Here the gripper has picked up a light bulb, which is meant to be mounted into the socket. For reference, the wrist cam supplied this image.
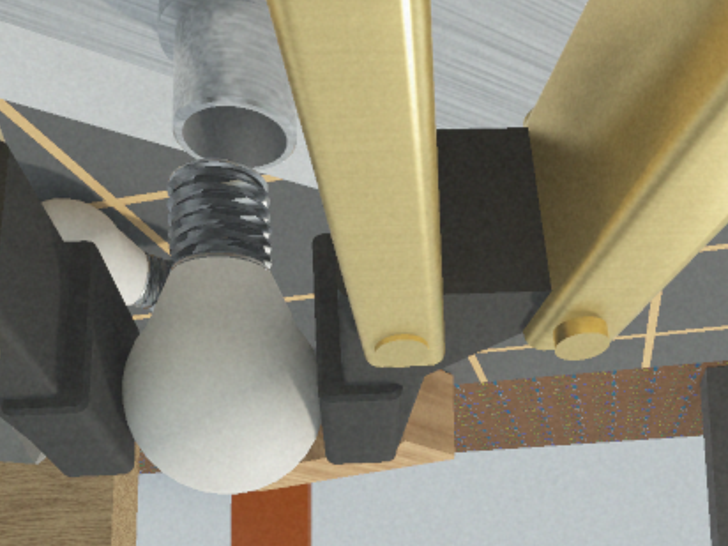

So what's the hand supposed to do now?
Tilt the light bulb's back end 3° left, pivoting on its leading end. Shift the light bulb 0.2 cm right and 0.4 cm to the far side. Then slide it straight in.
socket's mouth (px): x=235, y=138
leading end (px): x=218, y=184
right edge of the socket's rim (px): x=287, y=144
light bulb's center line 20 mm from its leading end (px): x=224, y=346
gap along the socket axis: 0.9 cm
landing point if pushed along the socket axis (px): x=219, y=114
